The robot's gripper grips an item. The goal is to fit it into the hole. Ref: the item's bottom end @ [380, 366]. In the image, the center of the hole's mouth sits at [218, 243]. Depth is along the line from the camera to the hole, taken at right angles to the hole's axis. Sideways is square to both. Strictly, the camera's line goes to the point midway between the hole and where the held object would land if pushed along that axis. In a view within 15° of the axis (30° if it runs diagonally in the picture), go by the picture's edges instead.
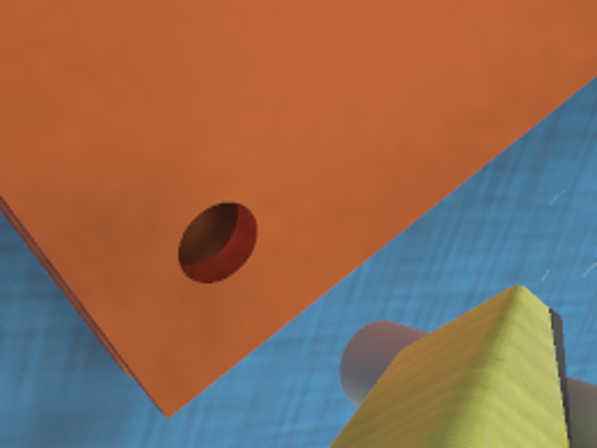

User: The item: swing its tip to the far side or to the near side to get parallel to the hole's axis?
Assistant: Near side
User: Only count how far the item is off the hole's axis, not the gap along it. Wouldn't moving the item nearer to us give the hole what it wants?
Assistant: No
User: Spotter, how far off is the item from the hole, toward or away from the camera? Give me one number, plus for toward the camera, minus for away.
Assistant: +1.6 mm
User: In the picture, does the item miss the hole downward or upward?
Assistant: It misses upward in the picture.
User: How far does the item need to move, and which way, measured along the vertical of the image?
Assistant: 1.4 mm toward the bottom
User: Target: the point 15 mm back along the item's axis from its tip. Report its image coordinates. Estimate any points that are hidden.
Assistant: [482, 404]
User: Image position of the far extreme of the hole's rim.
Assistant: [243, 265]
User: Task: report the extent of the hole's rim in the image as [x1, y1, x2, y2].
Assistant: [178, 202, 257, 283]
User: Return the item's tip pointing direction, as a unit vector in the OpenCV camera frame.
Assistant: [-0.56, -0.22, 0.80]
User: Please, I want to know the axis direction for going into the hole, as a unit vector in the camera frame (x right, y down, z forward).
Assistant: [-0.62, -0.54, 0.56]
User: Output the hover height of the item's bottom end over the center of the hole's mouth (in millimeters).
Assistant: 26.4
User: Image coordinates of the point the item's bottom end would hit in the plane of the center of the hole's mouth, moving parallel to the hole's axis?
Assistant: [219, 224]
